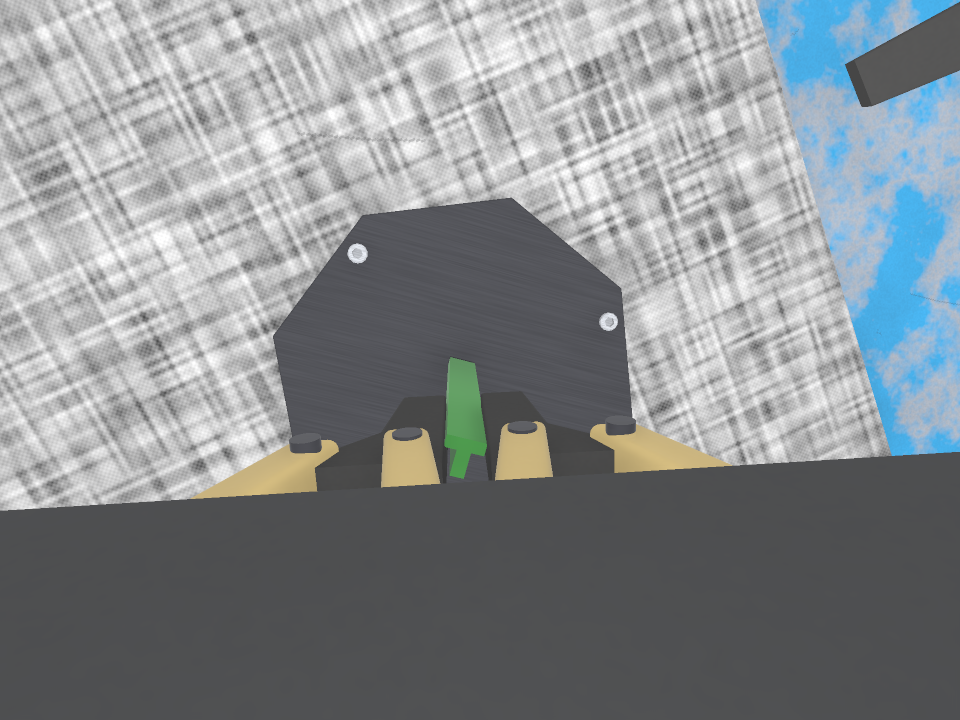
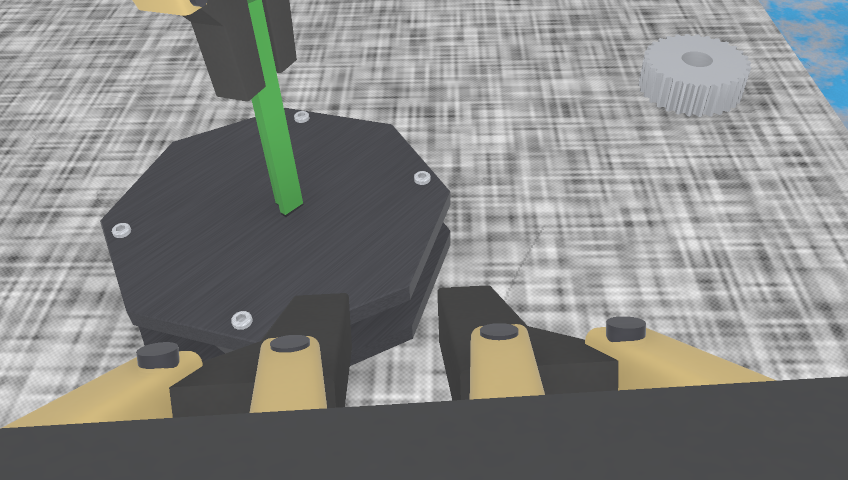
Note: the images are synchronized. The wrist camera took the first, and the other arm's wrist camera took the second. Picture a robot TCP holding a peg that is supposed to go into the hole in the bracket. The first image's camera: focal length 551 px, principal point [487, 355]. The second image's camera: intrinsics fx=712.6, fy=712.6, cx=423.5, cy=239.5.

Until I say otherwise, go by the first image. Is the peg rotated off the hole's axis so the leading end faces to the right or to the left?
Right
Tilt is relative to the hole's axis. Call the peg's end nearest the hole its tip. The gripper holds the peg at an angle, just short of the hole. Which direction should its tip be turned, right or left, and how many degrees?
Left, 4 degrees
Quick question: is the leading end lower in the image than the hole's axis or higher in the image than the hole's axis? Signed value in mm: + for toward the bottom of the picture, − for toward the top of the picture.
0
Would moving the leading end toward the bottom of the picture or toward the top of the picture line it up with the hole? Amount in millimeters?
0 mm
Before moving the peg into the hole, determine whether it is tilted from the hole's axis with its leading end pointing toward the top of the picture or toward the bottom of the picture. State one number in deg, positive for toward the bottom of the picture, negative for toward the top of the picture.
-3
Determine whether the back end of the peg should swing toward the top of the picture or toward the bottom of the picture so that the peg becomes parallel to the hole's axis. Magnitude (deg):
Up, 3 degrees
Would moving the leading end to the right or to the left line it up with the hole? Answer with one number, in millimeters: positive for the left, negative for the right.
0
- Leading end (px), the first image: [459, 372]
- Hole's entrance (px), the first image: [459, 371]
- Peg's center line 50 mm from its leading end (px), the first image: [461, 431]
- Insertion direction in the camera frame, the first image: [-0.12, -0.15, 0.98]
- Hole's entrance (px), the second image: [286, 205]
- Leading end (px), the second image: [286, 204]
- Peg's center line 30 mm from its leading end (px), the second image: [267, 118]
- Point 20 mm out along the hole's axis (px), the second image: [275, 153]
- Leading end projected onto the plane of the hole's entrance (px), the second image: [286, 205]
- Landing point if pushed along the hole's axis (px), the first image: [459, 371]
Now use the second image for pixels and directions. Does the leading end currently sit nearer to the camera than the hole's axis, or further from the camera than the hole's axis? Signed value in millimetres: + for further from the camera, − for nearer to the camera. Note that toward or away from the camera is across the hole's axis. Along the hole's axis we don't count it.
0
